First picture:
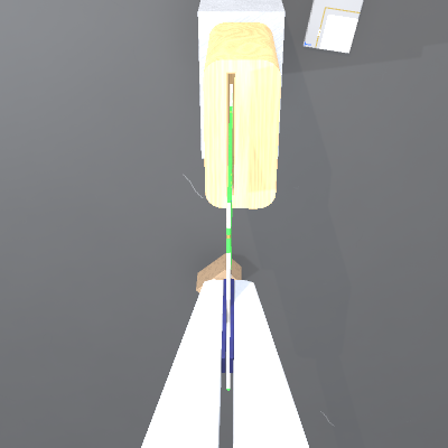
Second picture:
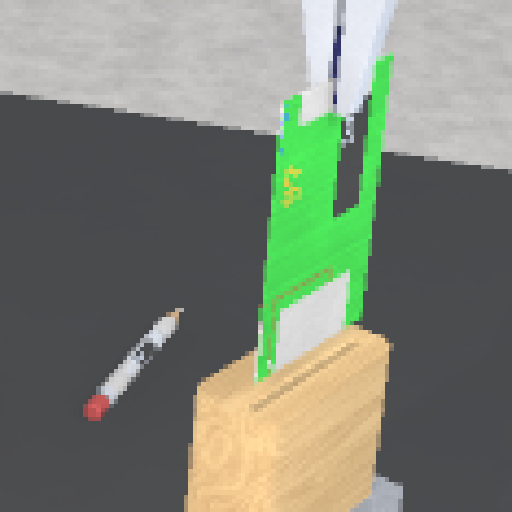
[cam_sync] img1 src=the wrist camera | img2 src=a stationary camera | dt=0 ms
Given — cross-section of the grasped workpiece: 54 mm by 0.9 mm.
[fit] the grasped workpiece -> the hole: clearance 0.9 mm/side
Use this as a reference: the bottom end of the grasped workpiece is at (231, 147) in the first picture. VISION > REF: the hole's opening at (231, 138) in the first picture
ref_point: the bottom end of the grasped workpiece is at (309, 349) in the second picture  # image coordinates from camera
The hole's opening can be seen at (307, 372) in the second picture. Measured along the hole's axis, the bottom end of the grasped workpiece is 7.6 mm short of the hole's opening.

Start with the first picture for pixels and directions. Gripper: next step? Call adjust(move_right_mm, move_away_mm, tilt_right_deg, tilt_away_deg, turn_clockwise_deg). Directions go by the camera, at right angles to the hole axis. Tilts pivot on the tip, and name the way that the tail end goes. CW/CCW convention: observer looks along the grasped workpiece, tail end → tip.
adjust(-0.1, 0.0, 0, 0, 0)

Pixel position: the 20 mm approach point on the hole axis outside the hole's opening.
(230, 164)

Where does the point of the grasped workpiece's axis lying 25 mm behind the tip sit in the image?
(230, 182)

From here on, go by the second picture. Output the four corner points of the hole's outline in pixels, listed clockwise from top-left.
(247, 406), (355, 337), (362, 340), (255, 410)

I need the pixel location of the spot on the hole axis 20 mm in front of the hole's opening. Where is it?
(313, 312)

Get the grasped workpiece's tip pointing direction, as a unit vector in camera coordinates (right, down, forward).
[-0.10, 0.89, 0.44]

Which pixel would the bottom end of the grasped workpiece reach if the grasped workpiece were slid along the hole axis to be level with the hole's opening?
(306, 372)

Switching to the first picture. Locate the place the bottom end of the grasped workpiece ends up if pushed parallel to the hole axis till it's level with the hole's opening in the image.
(231, 138)
